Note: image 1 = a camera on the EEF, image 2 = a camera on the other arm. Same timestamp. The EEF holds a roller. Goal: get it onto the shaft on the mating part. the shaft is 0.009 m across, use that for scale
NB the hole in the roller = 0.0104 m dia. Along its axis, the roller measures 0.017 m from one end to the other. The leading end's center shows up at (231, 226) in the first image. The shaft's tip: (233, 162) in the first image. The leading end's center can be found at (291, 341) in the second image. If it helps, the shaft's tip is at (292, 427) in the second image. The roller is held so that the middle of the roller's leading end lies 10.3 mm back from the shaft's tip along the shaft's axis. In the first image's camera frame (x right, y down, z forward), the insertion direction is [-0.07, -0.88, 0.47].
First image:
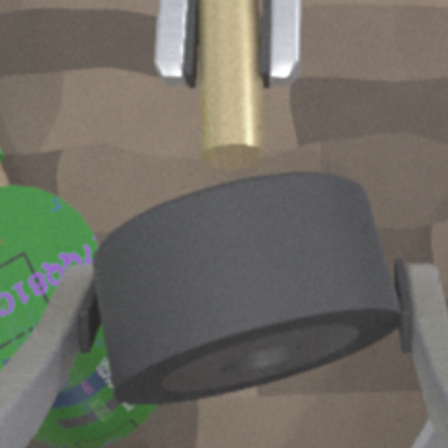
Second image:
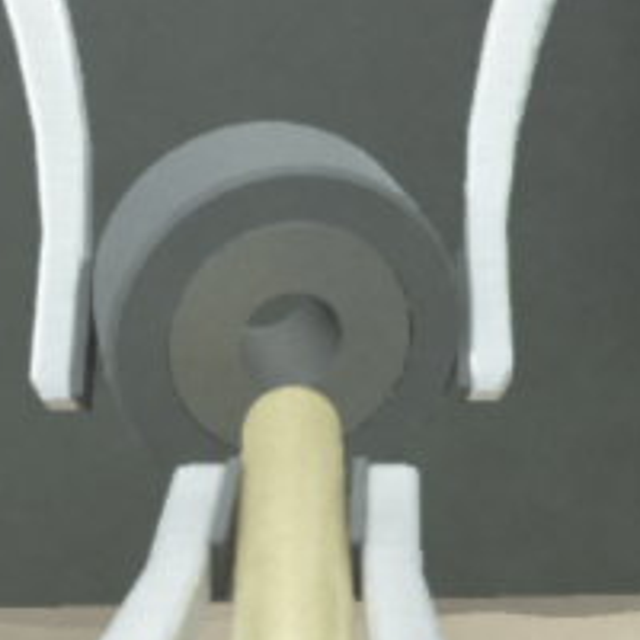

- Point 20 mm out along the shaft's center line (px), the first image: (237, 309)
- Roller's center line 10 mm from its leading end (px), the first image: (248, 302)
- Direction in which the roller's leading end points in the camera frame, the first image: [-0.26, -0.84, 0.47]
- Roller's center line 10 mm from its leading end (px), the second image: (273, 306)
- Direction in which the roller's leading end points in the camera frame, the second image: [0.28, 0.22, -0.93]
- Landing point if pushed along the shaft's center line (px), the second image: (292, 382)
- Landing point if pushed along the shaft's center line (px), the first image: (229, 151)
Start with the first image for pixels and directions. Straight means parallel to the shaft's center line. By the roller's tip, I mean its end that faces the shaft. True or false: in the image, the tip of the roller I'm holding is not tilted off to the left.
False
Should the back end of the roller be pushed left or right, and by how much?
Left, 11°
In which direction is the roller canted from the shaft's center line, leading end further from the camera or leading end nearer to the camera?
Further
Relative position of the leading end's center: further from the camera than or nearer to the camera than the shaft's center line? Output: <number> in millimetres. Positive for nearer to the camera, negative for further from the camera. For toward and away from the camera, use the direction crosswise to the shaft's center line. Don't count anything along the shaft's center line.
+4.5
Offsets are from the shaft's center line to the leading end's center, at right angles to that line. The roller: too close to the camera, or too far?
Too close
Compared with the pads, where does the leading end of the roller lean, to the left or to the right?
Left
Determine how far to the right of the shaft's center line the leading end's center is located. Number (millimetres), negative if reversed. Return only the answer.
-0.4
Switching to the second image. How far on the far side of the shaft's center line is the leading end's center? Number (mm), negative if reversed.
-4.5
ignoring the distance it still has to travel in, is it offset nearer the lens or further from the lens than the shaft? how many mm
nearer the lens, 4.5 mm
